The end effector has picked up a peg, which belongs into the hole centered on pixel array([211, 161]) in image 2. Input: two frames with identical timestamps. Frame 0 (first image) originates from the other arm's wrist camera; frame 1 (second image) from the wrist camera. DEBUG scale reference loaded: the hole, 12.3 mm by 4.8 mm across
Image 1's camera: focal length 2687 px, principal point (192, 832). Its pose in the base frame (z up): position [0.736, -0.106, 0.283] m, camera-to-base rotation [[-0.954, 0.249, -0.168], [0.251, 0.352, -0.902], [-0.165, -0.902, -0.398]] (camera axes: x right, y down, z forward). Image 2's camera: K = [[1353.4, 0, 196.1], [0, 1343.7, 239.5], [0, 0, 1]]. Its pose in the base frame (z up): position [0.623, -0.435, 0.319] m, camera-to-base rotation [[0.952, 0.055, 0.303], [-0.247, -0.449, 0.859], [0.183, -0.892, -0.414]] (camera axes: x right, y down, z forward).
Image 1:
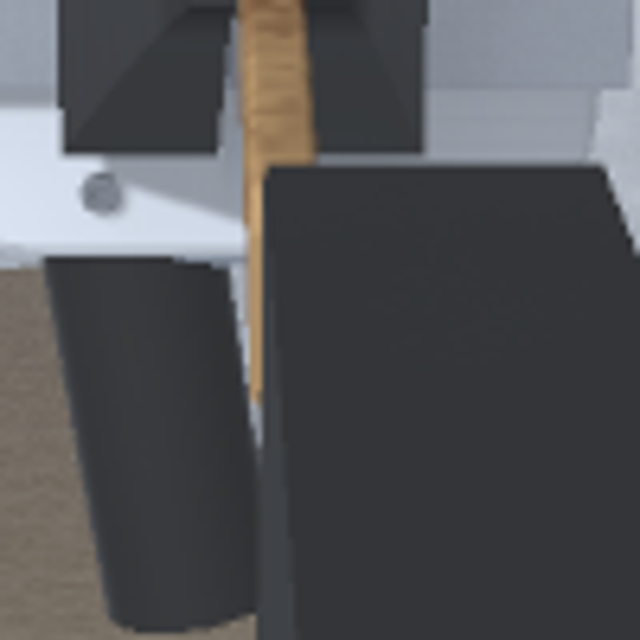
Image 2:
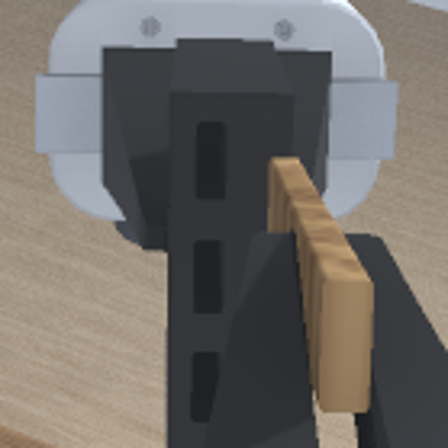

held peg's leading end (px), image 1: (286, 321)
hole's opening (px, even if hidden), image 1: (475, 336)
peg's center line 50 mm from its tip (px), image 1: (269, 14)
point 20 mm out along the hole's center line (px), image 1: (447, 216)
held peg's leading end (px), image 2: (283, 197)
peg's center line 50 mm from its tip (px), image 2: (312, 266)
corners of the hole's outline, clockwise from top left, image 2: (196, 121), (227, 122), (225, 200), (194, 199)
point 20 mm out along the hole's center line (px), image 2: (212, 192)
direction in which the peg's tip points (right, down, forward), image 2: [0.00, -0.18, 0.98]
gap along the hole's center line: 10 mm
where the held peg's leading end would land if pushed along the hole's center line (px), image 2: (279, 182)
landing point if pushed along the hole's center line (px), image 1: (291, 386)

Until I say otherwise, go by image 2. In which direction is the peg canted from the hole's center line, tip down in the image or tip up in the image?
down

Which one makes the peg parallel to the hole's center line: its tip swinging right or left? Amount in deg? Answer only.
0 degrees

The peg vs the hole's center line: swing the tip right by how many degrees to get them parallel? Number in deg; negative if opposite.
0

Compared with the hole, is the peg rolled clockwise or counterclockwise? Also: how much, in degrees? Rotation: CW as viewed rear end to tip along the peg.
0 degrees

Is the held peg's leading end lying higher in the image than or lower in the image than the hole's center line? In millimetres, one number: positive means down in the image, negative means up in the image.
3

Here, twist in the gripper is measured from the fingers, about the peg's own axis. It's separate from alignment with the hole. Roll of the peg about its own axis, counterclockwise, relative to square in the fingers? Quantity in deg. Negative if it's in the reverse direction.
0
